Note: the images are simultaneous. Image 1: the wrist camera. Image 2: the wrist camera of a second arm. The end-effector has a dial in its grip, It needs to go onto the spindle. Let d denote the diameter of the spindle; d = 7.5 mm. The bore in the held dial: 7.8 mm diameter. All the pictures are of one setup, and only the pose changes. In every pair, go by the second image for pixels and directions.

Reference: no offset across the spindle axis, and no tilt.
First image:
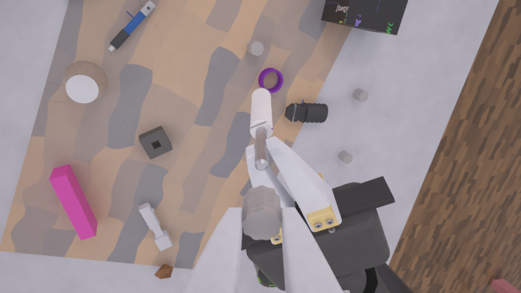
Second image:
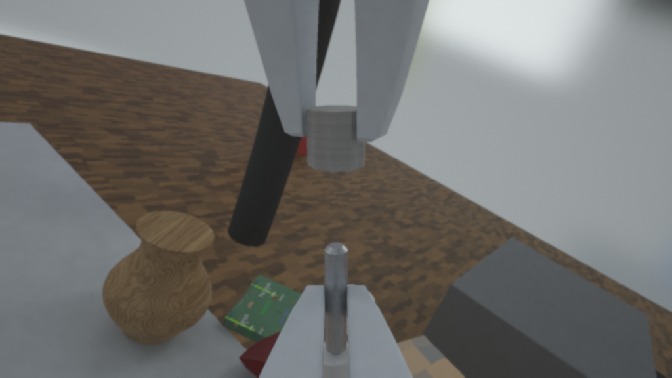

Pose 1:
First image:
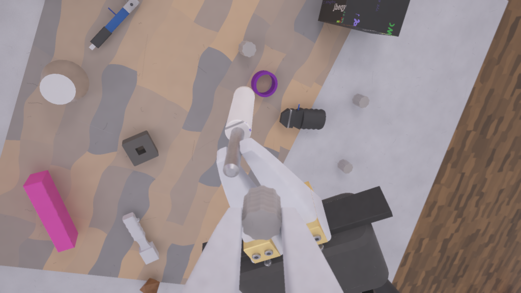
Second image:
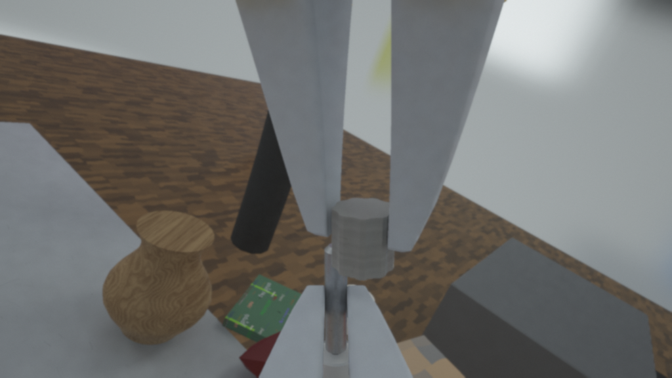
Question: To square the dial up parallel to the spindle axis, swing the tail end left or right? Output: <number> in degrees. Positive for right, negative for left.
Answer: 0

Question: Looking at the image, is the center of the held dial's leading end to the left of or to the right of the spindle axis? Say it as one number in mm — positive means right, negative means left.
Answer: 8.0

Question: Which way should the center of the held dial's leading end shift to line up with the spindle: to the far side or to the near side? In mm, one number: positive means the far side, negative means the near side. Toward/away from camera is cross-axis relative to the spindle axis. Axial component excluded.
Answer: 17.8

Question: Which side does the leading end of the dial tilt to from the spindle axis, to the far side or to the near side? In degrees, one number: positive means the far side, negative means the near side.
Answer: 0
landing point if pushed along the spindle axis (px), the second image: x=362, y=272
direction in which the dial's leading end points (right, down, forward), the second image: [0.00, 0.96, 0.30]
